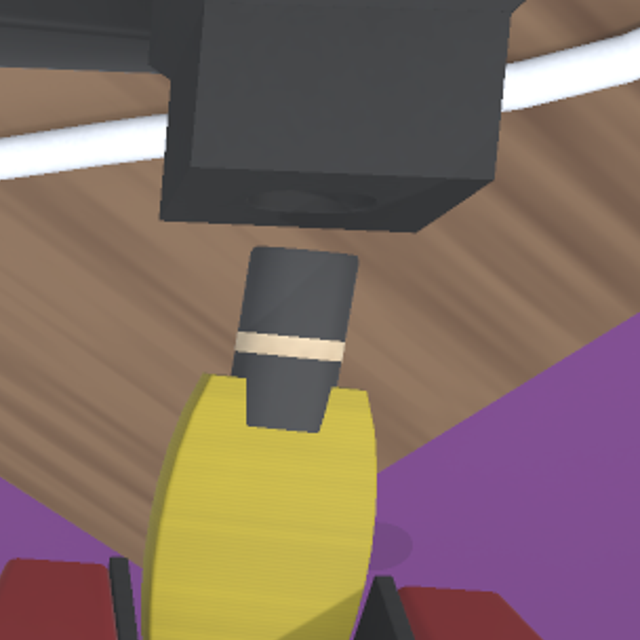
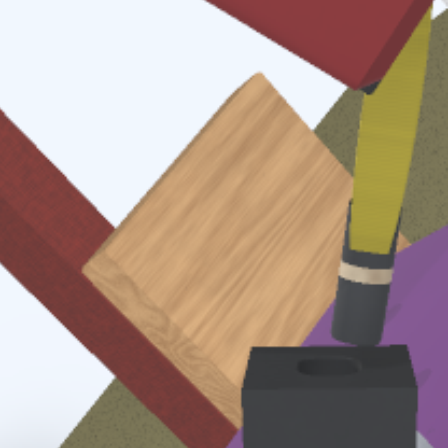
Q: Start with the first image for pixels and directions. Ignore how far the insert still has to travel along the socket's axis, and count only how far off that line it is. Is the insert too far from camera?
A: Yes
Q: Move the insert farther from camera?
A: No
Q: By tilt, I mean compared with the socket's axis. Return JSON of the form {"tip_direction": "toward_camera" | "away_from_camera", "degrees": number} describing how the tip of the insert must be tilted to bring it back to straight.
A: {"tip_direction": "away_from_camera", "degrees": 8}
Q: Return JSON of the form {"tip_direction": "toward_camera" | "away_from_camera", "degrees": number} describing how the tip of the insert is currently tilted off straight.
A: {"tip_direction": "toward_camera", "degrees": 8}
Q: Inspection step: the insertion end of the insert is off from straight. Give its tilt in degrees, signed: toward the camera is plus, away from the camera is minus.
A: 8°
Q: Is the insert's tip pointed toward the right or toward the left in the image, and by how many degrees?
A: Toward the right, 4°
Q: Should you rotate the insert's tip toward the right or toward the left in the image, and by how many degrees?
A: Toward the left, 4°
